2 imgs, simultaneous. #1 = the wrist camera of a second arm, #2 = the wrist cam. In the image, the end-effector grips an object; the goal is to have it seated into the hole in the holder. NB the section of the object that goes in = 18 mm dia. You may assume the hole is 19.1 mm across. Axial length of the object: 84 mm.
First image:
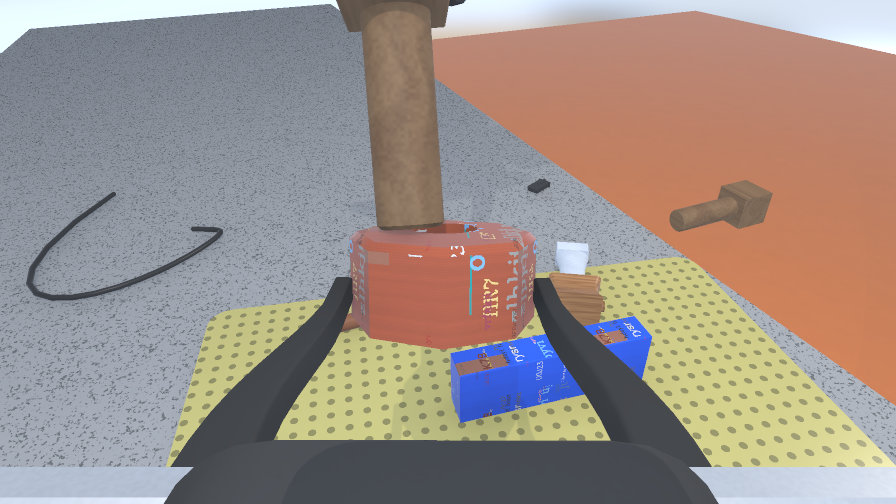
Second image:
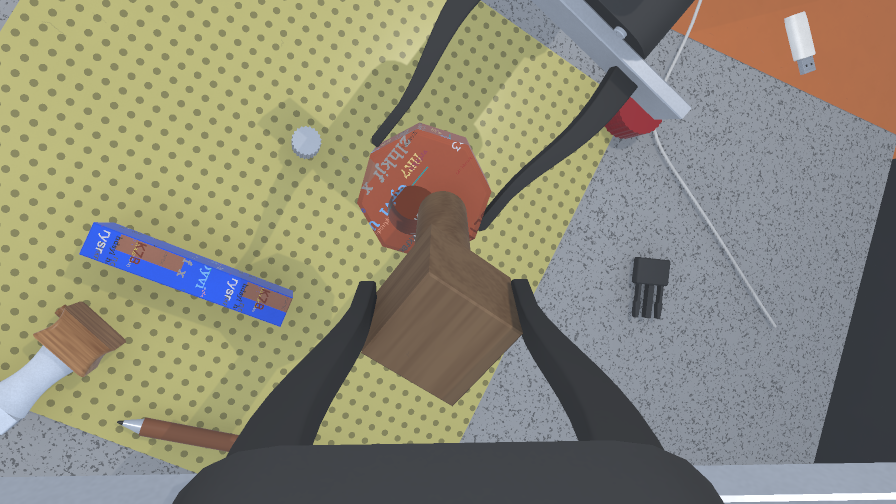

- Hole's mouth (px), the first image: (443, 228)
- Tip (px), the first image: (411, 227)
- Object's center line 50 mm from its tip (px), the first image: (396, 34)
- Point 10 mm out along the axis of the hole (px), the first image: (443, 192)
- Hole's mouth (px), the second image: (413, 210)
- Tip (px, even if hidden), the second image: (442, 212)
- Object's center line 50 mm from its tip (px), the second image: (442, 276)
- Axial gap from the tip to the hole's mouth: 1.1 mm
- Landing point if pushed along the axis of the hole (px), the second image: (442, 212)
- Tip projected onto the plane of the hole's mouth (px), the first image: (411, 231)
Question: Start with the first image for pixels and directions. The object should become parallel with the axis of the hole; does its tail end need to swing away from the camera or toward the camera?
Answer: Toward
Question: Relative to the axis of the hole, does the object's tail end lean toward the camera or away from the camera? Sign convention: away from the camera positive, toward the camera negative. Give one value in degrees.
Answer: 6
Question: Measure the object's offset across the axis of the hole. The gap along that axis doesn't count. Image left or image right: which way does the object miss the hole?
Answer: Image left
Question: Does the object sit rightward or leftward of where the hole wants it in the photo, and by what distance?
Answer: Leftward, 9.0 mm
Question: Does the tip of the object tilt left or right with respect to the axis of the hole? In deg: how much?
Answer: Right, 4°
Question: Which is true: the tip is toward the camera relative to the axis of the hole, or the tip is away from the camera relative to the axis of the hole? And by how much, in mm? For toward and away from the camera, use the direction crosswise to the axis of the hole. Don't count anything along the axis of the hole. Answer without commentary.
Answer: Toward, 6.3 mm
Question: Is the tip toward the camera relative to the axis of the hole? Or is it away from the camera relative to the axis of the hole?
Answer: Toward
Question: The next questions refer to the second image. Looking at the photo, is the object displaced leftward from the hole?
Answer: No
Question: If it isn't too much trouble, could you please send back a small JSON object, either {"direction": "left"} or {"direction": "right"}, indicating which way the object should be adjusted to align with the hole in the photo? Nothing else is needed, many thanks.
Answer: {"direction": "left"}
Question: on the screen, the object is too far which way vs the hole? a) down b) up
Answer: a
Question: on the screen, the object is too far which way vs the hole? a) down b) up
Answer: a
